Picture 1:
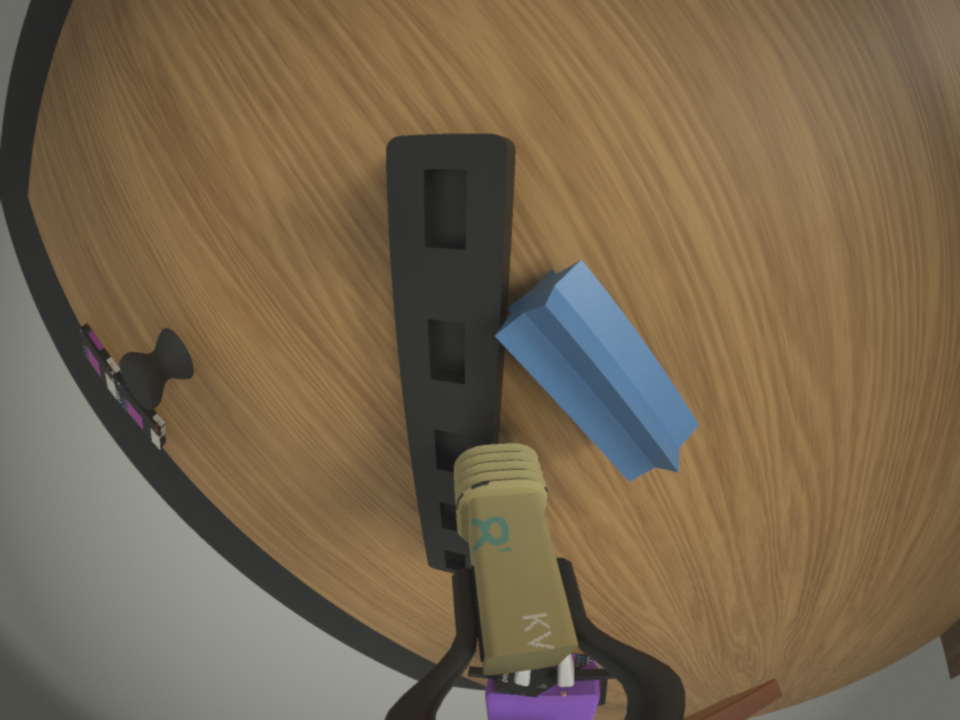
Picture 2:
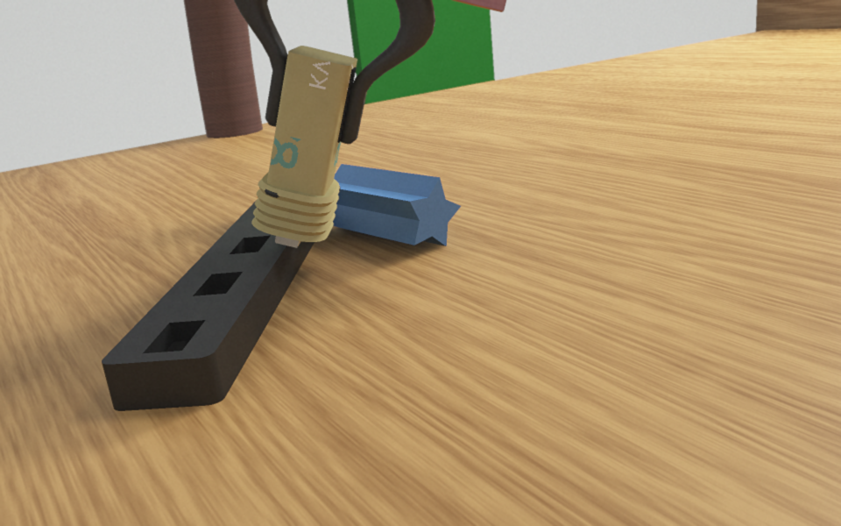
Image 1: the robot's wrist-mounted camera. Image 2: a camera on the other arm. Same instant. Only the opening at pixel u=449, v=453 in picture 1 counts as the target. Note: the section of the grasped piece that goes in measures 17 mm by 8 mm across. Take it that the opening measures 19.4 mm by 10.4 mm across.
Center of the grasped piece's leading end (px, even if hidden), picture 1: (493, 466)
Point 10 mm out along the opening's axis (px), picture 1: (441, 474)
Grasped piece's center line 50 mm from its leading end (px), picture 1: (518, 609)
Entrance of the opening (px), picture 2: (250, 244)
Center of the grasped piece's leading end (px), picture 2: (291, 238)
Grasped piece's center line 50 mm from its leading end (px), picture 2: (316, 99)
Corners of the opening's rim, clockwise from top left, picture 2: (243, 237), (270, 235), (258, 252), (228, 254)
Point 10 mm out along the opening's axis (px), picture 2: (245, 217)
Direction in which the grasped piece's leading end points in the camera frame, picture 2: [-0.22, 0.91, 0.35]
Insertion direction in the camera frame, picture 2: [0.10, 0.94, 0.33]
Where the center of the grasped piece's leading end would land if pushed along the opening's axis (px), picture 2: (291, 242)
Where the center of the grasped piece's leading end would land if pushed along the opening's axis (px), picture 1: (494, 463)

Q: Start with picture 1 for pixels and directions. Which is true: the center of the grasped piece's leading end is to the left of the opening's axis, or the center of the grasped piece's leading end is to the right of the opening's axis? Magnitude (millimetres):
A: Right, 15 mm

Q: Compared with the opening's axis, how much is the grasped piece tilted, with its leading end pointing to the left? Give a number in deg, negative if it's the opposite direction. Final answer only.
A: 19

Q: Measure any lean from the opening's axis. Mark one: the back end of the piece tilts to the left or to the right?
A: right

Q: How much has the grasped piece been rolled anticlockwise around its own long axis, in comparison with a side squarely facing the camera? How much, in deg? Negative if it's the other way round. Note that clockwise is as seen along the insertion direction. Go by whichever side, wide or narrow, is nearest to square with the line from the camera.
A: -9

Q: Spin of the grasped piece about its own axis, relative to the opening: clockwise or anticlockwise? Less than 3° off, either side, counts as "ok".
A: ok

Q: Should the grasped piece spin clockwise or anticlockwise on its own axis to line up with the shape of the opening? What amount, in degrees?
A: 0°
